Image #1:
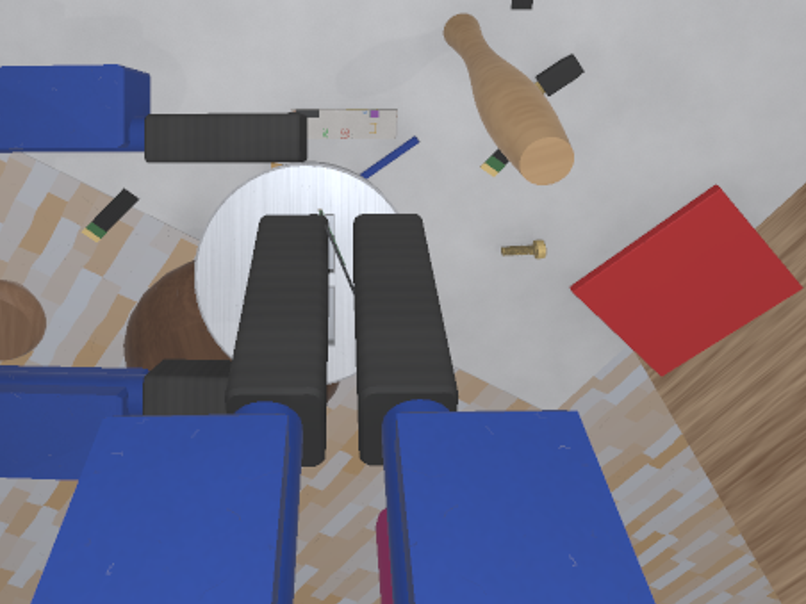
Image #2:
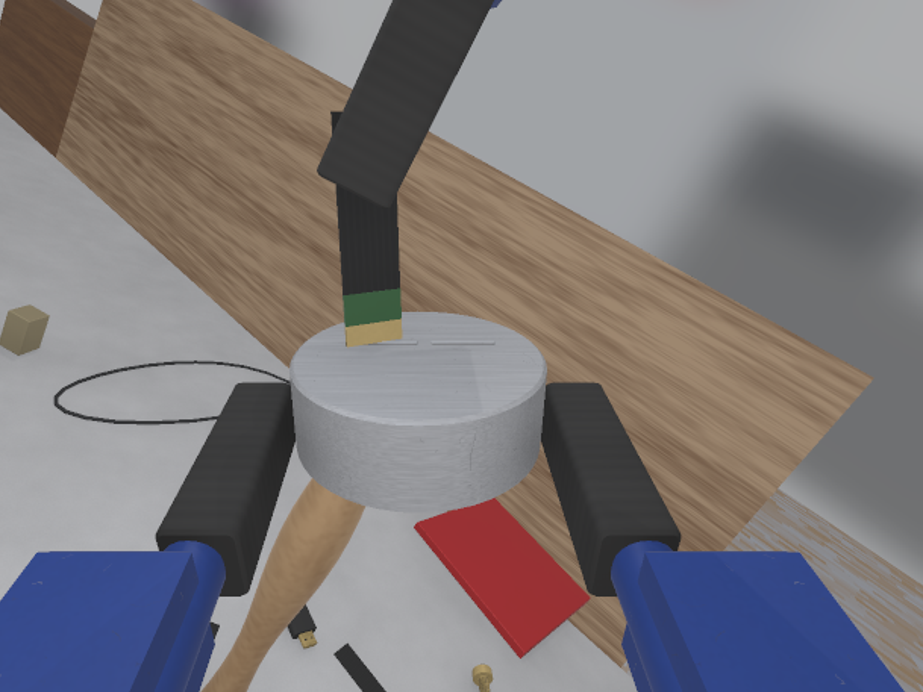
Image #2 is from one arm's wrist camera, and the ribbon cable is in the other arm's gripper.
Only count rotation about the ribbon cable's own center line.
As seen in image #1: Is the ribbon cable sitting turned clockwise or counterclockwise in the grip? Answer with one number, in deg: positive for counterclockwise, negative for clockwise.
+23
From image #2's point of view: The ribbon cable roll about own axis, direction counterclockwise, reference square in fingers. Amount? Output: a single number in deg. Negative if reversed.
+23
